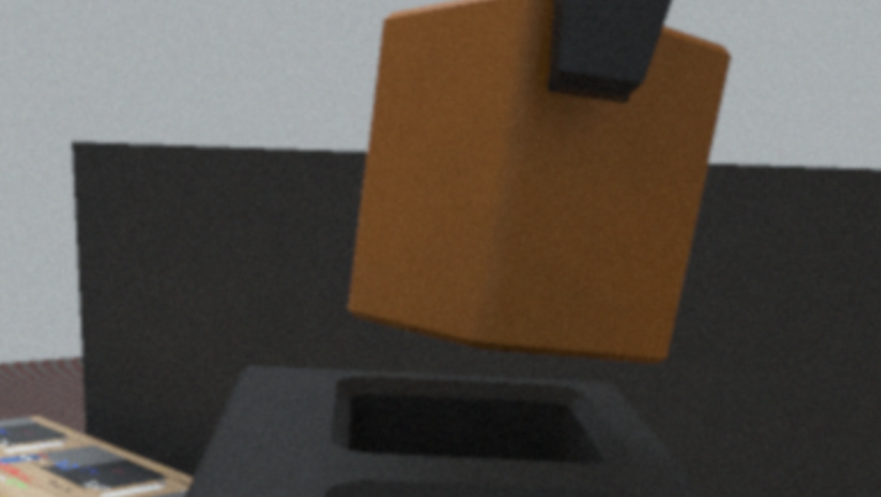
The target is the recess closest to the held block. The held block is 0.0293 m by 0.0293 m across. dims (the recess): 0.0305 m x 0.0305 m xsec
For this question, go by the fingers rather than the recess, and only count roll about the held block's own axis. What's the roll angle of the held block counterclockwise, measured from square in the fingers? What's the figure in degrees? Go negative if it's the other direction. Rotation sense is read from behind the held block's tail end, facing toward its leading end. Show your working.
Across its leading end, its midline runs from (409, 331) to (585, 347)
Square in the fingers, that would run from (390, 324) to (612, 354)
So it's rolled about 30° counterclockwise
Answer: 30
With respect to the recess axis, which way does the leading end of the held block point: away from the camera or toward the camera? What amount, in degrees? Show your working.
If it were straight, the held block would be seen about 78° from end-on
It's seen about 86° from end-on
Its tail end leans 86 - 78 = 8° away from the camera, so its leading end points toward the camera
Answer: Toward, 8 deg
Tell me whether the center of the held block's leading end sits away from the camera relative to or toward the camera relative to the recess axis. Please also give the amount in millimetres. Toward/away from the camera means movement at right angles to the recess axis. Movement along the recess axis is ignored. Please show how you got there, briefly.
Leading end at (502, 339), recess at (470, 414)
Gap along the axis ≈ 9.6 mm
Pushed straight in, it lands at (494, 415)
Its miss has a component of 1.1 px away from the camera
Scale that way ≈ 2.2 px/mm
Offset = 1.1 / 2.2 = 0.5 mm
Answer: Away, 0.5 mm
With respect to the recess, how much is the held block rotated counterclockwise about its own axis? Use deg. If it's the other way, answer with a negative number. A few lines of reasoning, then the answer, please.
Across its leading end, its midline runs from (409, 331) to (585, 347)
Matched to the recess, that would run from (390, 324) to (612, 354)
So it's rolled about 30° counterclockwise
Answer: 30
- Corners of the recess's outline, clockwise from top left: (351, 378), (568, 388), (616, 459), (347, 447)
